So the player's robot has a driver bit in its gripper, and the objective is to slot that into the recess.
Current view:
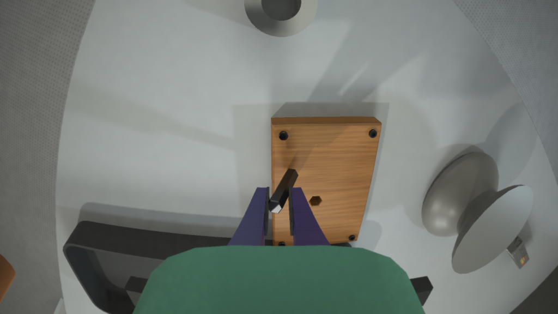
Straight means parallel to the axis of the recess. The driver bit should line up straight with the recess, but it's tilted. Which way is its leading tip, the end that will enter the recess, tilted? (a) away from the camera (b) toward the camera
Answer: a
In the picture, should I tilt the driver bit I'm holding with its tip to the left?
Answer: Yes
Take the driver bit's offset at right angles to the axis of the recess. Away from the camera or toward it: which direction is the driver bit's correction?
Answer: Away from the camera.
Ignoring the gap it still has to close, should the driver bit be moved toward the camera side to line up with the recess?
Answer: No
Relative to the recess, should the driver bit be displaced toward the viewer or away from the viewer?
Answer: Away from the viewer
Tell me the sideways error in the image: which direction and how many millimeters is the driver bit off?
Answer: Left, 8 mm
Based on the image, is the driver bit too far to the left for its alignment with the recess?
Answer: Yes
